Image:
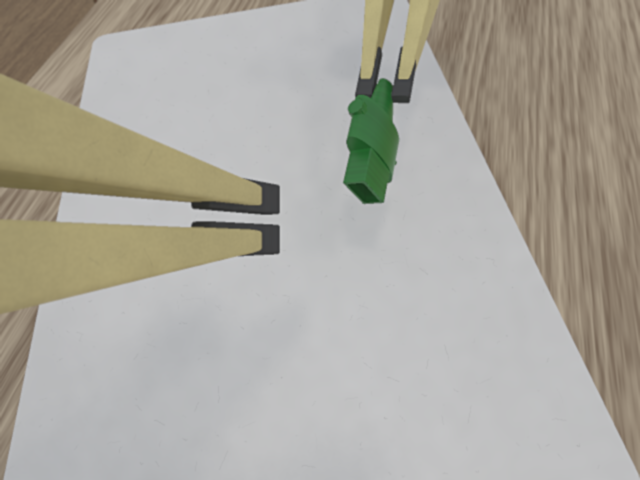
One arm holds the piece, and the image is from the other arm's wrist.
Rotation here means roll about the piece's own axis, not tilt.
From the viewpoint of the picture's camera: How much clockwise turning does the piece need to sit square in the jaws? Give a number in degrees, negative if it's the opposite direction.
+18
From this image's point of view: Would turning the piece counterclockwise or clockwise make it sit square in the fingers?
Clockwise
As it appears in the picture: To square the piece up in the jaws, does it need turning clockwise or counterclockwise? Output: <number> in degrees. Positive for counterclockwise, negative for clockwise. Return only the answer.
-18
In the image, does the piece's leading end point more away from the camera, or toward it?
Toward
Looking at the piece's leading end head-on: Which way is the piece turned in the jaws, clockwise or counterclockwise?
Counterclockwise
